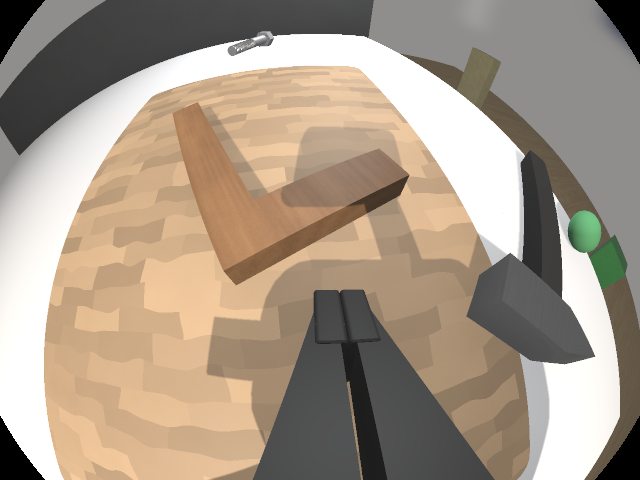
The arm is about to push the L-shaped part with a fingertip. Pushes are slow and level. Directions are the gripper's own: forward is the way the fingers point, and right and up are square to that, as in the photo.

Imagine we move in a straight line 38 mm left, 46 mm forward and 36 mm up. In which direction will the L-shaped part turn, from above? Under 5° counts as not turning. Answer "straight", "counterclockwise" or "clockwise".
straight
